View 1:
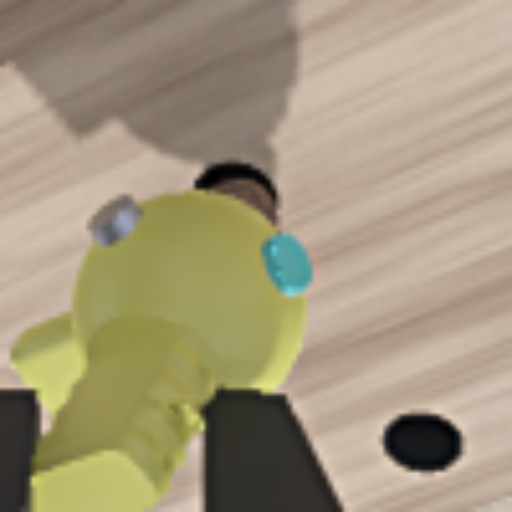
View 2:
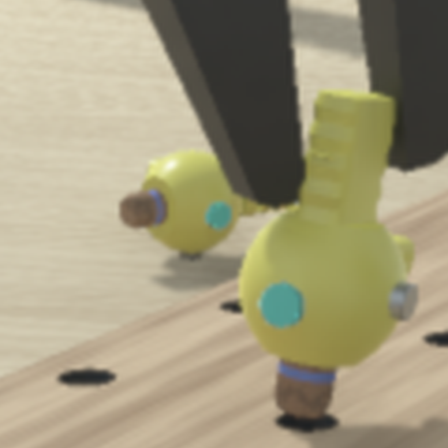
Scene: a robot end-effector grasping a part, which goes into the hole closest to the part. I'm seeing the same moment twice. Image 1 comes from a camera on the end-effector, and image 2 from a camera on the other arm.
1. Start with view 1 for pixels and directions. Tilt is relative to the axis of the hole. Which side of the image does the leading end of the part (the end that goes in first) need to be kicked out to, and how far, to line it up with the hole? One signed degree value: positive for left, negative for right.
10.3°

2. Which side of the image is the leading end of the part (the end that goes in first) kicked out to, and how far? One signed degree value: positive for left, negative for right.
-10.3°

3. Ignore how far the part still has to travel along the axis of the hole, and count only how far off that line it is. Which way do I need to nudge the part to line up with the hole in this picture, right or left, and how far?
Left, 1.0 mm
